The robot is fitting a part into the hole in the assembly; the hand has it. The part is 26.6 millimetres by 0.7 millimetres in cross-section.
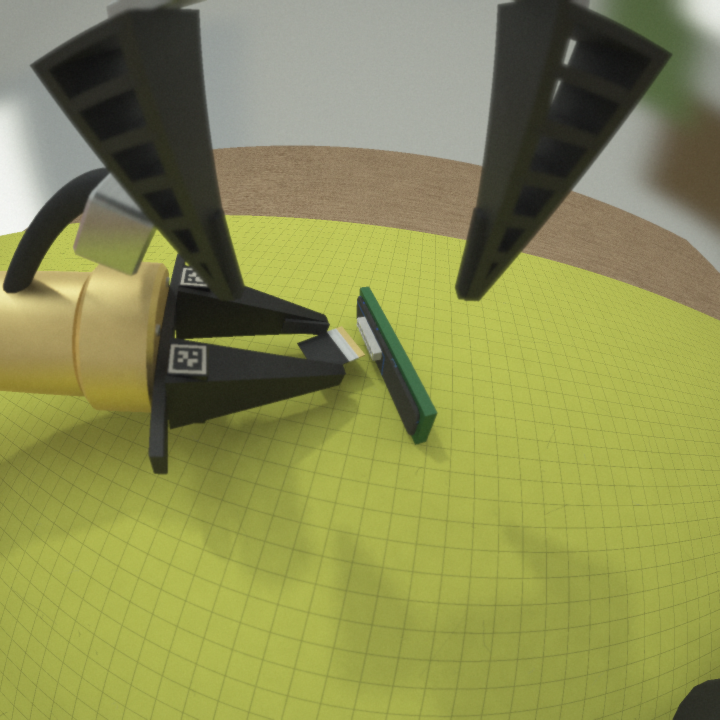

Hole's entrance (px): (364,338)
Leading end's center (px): (352,340)
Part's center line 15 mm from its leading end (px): (329,349)
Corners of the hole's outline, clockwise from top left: (357,322), (371,353), (371,356), (357,324)
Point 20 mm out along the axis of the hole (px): (331,344)
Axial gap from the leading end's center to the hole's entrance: 7.5 mm
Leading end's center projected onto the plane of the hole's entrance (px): (365,338)

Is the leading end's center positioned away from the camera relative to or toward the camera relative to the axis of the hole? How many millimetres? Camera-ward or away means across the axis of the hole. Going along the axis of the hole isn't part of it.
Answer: Unclear from this view: somewhere between 6.0 mm toward and 4.0 mm away. I'd look again from closer, or from another side.

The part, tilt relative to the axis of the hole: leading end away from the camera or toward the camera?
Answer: Away

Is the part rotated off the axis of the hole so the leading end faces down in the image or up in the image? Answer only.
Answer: Up

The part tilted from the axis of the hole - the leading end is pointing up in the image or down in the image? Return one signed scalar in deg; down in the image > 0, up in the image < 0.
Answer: -11
